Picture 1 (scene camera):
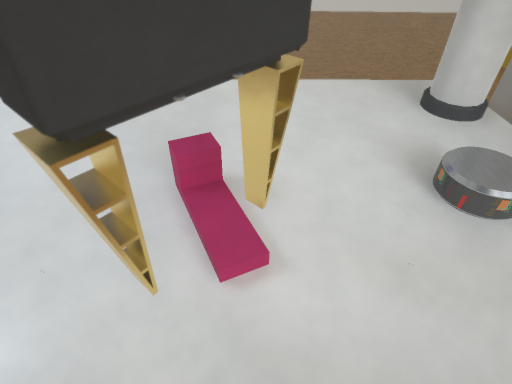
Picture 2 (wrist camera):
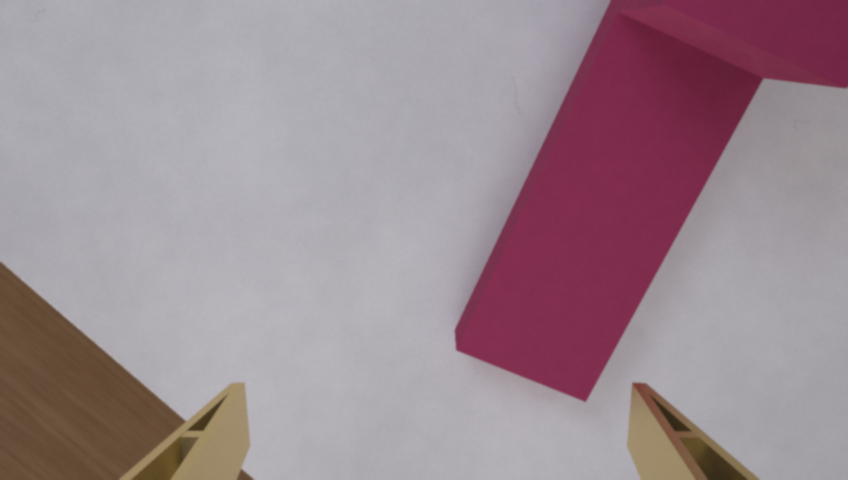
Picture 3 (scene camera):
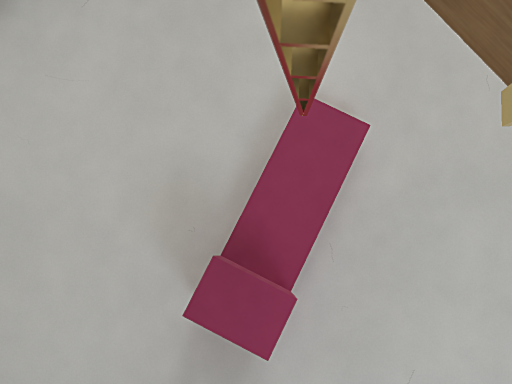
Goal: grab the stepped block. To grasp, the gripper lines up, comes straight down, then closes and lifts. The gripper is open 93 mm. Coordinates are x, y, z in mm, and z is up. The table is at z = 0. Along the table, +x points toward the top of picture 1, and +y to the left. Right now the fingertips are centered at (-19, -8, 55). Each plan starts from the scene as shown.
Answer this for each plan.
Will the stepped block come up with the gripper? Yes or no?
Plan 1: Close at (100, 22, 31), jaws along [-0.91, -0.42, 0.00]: Yes
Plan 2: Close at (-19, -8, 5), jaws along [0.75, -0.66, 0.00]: No
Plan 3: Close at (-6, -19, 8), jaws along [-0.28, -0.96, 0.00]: No
